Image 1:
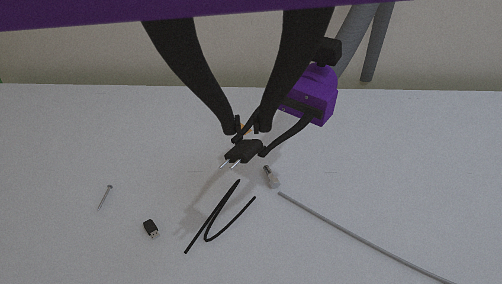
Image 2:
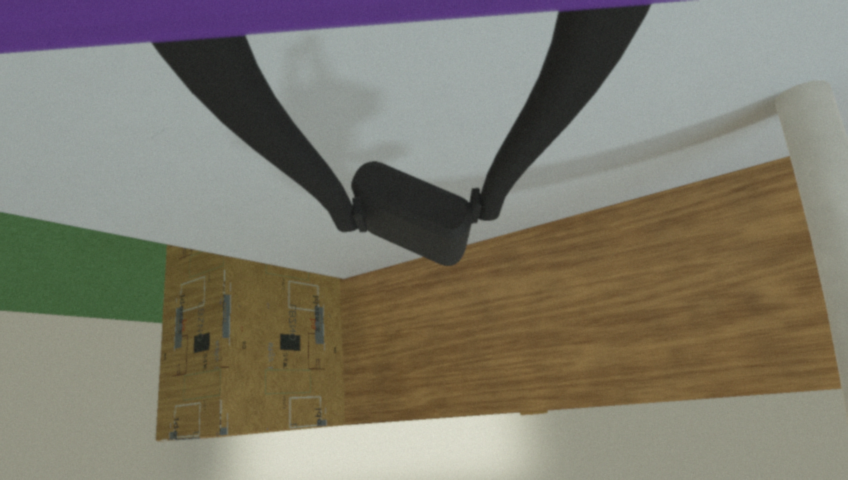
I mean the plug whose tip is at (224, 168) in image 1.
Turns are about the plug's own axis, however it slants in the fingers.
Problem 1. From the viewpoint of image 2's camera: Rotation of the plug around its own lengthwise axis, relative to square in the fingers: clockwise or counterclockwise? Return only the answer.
clockwise
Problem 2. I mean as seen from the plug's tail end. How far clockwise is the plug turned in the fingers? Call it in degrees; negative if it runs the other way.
29.4
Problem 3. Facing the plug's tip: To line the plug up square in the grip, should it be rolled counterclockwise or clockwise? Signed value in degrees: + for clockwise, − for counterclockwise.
29.4
